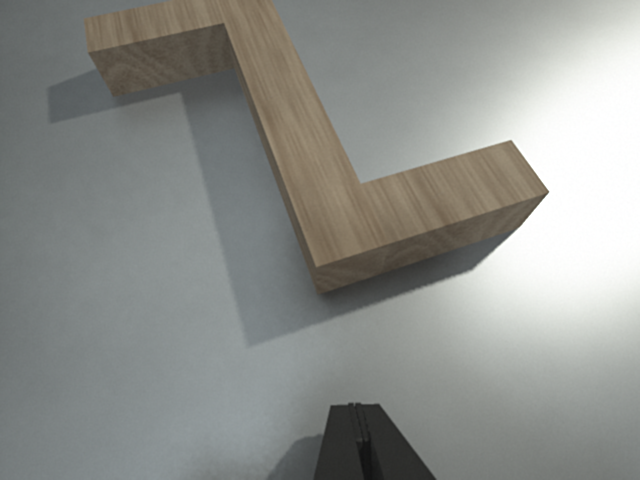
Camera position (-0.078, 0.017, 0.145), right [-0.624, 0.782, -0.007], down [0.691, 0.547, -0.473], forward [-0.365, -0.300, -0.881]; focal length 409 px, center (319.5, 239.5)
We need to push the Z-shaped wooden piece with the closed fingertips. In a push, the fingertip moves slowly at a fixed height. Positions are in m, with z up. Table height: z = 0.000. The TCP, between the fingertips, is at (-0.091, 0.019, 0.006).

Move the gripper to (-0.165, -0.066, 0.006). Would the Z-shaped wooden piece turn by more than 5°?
No
